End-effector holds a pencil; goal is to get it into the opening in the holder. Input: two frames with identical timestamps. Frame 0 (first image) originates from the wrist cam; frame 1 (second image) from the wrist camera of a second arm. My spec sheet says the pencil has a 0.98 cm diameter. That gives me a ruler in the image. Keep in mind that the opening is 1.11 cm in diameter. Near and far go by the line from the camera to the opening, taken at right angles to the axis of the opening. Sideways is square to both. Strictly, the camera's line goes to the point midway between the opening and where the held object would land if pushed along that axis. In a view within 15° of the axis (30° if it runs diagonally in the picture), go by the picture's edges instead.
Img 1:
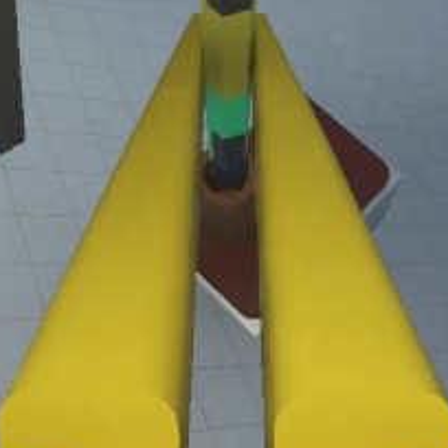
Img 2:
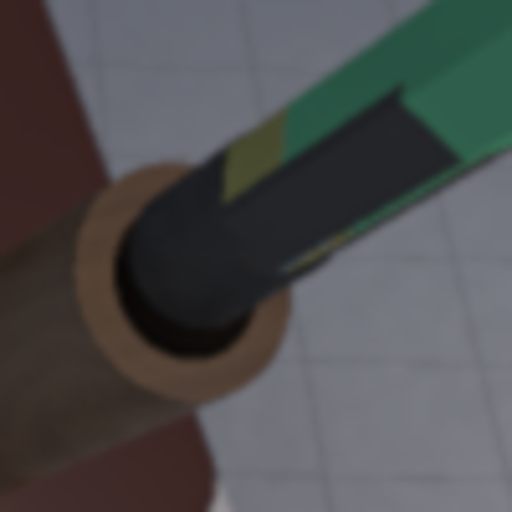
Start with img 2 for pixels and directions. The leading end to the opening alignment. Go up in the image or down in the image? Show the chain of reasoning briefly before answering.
Leading end at (189, 261), opening at (185, 281)
Gap along the axis ≈ 1.5 mm
Pushed straight in, it lands at (179, 266)
Its miss has a component of 16.2 px up in the image
Scale that way ≈ 14.9 px/mm
Offset = 16.2 / 14.9 = 1.1 mm
Answer: Down
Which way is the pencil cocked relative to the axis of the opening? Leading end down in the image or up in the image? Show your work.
Leading end at (189, 261)
30 mm back along its center line: (425, 107)
If it were straight, that would be at (428, 127)
The difference has a component of 19.1 px up in the image
At about 17.86 px/mm, that's 19.1 / 17.86 = 1.1 mm
Its rear end leans asin(1.1 / 30) = 2° that way, so its leading end points down in the image
Answer: Down
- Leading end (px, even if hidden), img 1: (228, 169)
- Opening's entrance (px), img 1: (225, 174)
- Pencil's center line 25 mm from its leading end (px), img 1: (228, 134)
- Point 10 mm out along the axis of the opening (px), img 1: (224, 162)
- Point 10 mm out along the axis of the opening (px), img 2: (256, 243)
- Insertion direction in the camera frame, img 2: [-0.40, 0.07, 0.91]
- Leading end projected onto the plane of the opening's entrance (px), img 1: (228, 171)
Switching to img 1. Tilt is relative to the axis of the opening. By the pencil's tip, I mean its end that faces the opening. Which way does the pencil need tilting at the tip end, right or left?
Right
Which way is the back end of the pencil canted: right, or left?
It's canted right.
